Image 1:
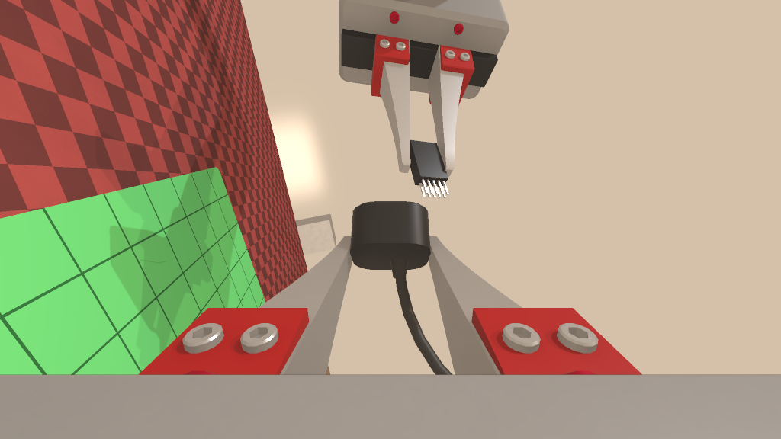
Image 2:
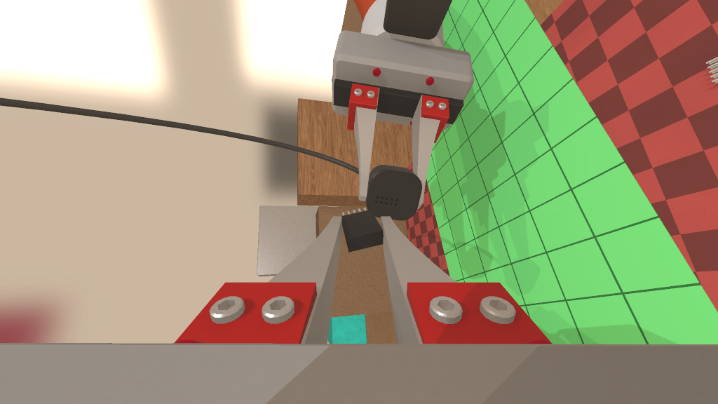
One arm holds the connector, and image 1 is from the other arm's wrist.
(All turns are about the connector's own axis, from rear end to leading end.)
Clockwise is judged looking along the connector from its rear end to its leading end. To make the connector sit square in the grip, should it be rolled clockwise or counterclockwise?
clockwise
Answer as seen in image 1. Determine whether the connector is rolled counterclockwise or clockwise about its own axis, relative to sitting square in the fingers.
clockwise
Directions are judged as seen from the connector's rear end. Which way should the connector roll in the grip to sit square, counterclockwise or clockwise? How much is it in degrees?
clockwise, 10 degrees
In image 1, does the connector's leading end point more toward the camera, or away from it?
toward
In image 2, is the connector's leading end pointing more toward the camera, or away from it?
away
